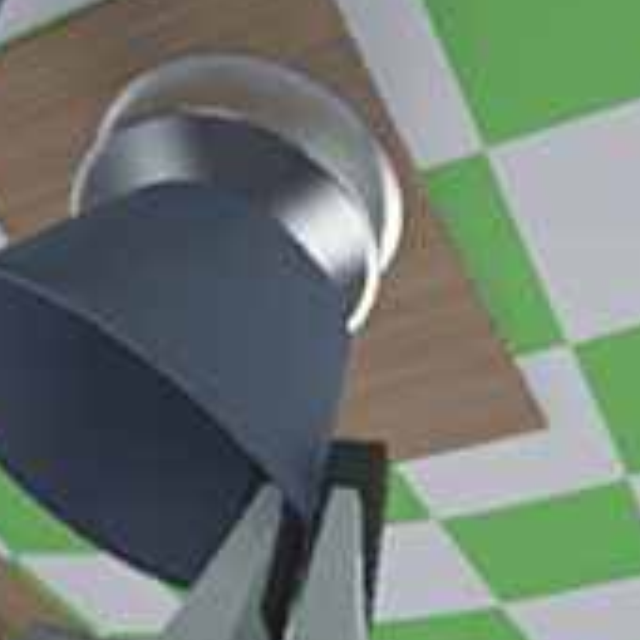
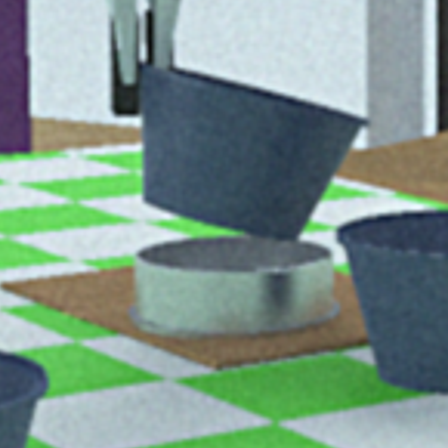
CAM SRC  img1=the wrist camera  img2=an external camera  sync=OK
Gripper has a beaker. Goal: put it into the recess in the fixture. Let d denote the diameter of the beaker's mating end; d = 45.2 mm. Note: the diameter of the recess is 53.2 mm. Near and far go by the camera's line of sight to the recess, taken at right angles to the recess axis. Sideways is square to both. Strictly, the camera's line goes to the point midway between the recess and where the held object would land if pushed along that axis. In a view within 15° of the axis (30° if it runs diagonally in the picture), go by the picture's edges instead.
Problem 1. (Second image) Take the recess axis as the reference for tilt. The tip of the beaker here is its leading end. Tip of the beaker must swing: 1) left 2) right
2
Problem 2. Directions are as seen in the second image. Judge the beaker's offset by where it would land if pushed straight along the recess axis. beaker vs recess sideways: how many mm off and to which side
3.7 mm, left
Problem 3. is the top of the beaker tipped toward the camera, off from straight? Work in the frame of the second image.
no
